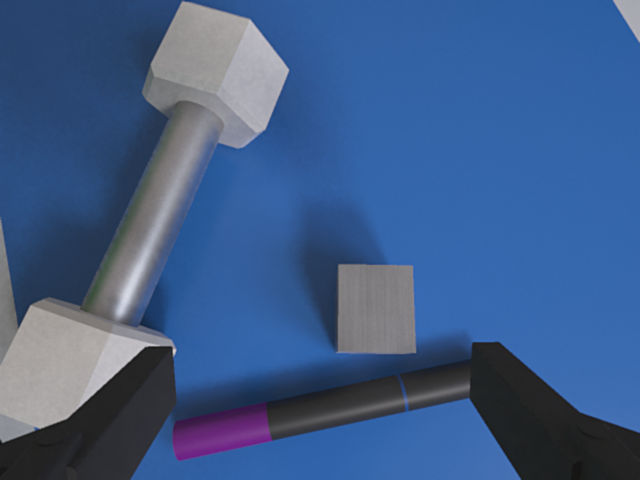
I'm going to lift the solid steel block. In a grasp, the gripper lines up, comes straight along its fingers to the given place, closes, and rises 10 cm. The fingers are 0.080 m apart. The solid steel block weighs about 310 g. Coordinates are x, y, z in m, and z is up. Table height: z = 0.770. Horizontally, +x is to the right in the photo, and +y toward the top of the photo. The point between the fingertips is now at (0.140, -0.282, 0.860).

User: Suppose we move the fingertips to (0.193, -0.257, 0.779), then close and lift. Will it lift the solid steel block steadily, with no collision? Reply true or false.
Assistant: false
